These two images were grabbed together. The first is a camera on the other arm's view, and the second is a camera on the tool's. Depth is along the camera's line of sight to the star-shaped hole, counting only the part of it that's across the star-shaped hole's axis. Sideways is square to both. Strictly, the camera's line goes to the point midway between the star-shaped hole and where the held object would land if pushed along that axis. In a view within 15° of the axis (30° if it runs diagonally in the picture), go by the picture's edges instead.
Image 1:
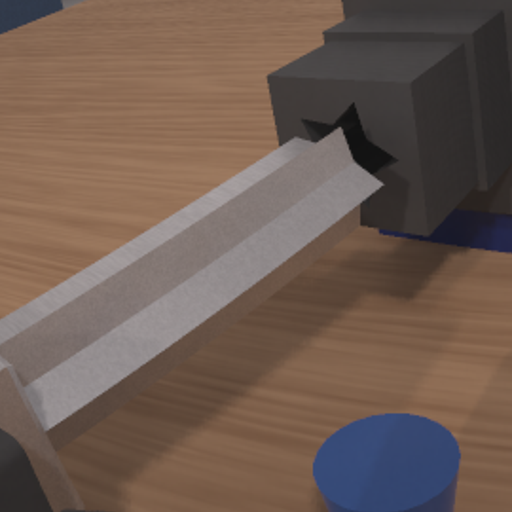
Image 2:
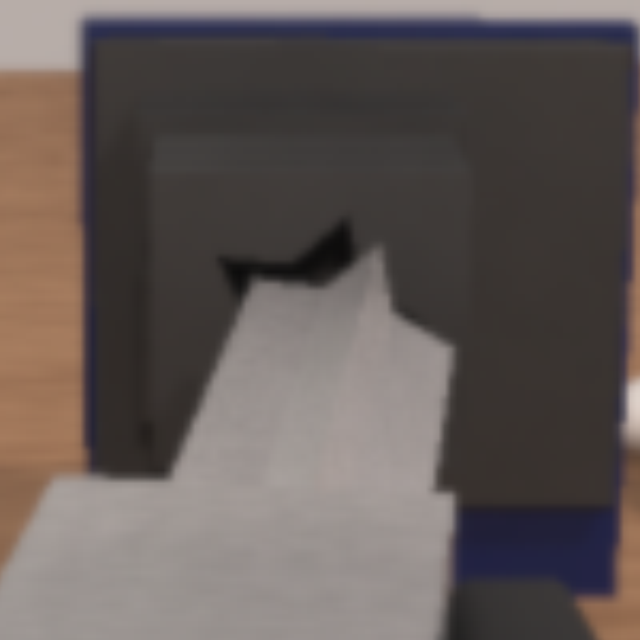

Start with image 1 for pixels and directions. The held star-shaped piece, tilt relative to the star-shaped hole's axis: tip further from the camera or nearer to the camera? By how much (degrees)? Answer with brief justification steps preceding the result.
Tip at (337, 174)
50 mm back along its center line: (127, 320)
If it were straight, that would be at (150, 314)
The difference has a component of 25.0 px further from the camera
At about 3.36 px/mm, that's 25.0 / 3.36 = 7.4 mm
Its tail end leans asin(7.4 / 50) = 9° that way, so its tip points nearer to the camera
Answer: Nearer, 9°

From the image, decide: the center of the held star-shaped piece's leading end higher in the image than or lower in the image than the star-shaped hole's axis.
Lower

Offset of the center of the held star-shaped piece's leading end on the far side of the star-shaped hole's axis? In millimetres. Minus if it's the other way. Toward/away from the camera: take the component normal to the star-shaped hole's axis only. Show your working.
Image 1: tip at (337, 174), star-shaped hole at (345, 154)
Image 2: tip at (342, 344), star-shaped hole at (310, 323)
Let g be the gap along the axis, d the offset away from image 1's camera, and s the offset downward in image 1
s ≈ 1.9 mm
In image 1 it looks 3.5 mm out along the axis: 0.66 g + 0.75 d - 0.01 s = 3.5
In image 2 it looks 2.9 mm across the axis (right is positive): -0.89 d + 0.46 s = 2.9
Solving: g = 7.9 mm, d = -2.3 mm
Answer: -2.3
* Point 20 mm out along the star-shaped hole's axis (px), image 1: (286, 199)
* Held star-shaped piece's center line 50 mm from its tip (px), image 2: (288, 537)
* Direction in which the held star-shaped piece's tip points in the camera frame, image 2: [0.13, -0.35, 0.93]
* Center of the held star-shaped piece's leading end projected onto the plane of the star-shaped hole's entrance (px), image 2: (339, 325)
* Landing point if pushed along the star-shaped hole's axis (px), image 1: (358, 157)

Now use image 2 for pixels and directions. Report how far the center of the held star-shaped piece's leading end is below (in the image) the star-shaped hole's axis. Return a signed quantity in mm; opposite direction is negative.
0.2
